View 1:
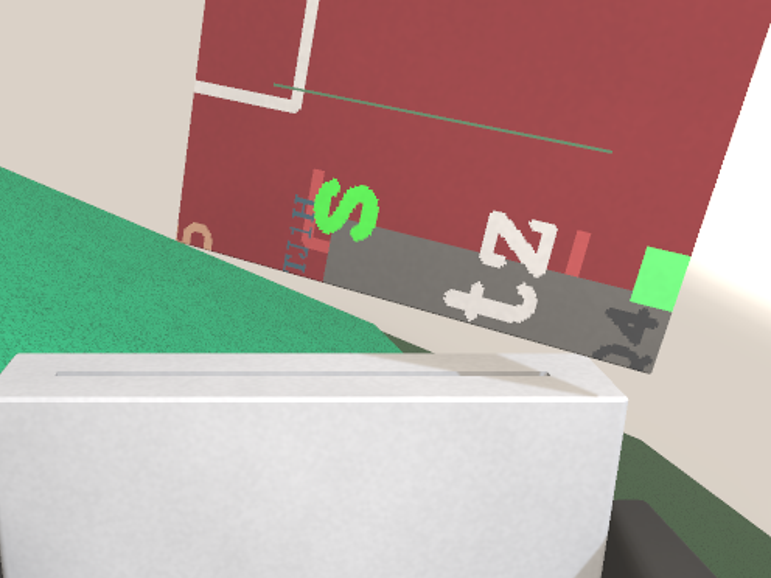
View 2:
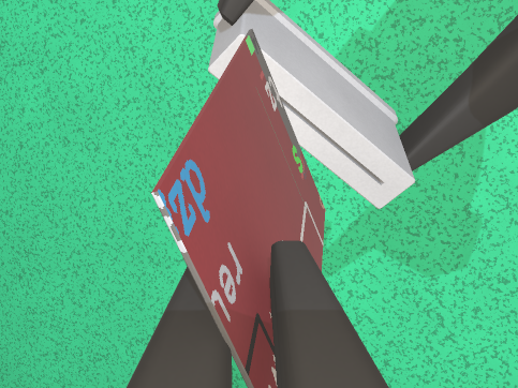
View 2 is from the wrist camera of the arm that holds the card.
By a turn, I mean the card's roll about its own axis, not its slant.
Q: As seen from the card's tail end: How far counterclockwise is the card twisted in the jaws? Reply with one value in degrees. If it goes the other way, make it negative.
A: 23
